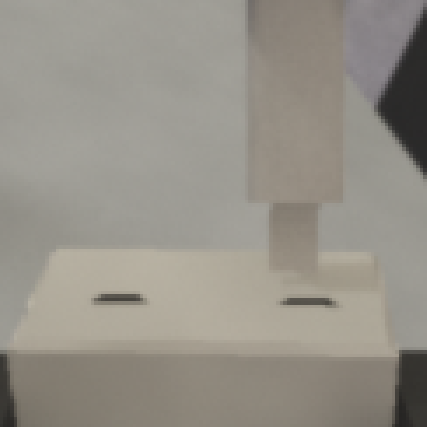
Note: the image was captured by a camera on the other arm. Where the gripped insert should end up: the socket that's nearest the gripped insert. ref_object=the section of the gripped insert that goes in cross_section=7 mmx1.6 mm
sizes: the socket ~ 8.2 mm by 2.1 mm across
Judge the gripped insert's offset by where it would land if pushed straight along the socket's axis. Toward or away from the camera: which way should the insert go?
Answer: Toward the camera
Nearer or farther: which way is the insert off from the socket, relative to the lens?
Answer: Farther
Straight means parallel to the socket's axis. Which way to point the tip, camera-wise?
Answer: Away from the camera.
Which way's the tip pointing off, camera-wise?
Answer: Toward the camera.
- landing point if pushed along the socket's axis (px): (294, 280)
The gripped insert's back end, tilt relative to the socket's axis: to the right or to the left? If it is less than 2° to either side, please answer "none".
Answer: none
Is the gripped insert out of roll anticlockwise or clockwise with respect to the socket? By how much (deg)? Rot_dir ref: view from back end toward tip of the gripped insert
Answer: Unclear from this view: somewhere between 22° clockwise and 12° anticlockwise. A closer look or another angle would help.
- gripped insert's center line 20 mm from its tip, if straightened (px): (297, 140)
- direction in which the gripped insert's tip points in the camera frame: [0.00, 0.97, 0.23]
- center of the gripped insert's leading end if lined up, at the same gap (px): (309, 292)
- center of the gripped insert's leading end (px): (294, 271)
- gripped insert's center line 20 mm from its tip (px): (295, 133)
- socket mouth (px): (308, 300)
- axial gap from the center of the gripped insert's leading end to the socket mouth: 1.4 mm
